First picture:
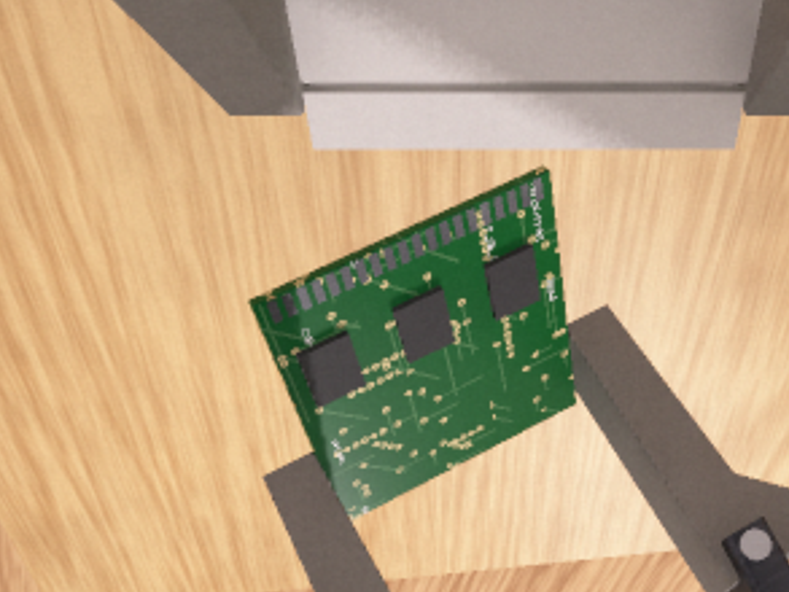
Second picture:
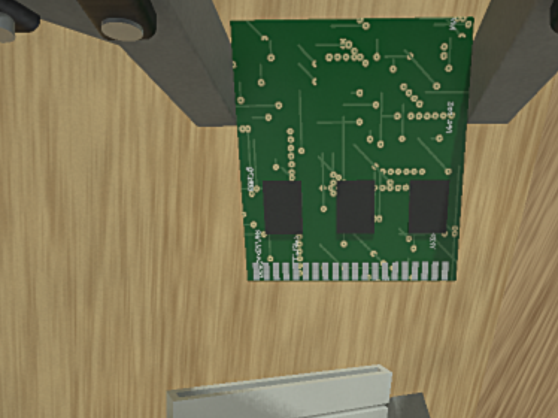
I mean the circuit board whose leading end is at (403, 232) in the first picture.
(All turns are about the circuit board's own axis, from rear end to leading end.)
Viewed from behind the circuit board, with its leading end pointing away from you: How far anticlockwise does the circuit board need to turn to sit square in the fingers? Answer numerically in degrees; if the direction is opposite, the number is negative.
0
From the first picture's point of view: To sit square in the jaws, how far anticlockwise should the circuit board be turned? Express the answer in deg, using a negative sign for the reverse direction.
0
